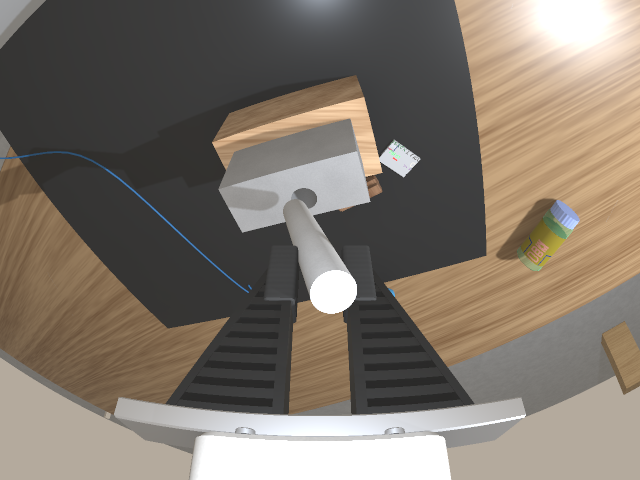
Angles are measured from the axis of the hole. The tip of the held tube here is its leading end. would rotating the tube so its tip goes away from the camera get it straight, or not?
no
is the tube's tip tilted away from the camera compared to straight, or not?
yes
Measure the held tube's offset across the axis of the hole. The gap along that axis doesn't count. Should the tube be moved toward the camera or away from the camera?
away from the camera
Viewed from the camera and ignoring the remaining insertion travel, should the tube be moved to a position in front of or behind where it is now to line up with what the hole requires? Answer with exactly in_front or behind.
behind
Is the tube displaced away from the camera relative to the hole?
No
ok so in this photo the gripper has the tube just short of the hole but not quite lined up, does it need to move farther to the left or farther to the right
farther to the right
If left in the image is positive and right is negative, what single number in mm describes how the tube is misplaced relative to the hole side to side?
+4.8 mm
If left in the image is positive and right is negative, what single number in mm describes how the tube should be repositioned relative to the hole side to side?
-4.8 mm
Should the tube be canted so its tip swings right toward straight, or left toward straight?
Right
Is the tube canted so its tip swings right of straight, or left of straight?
Left
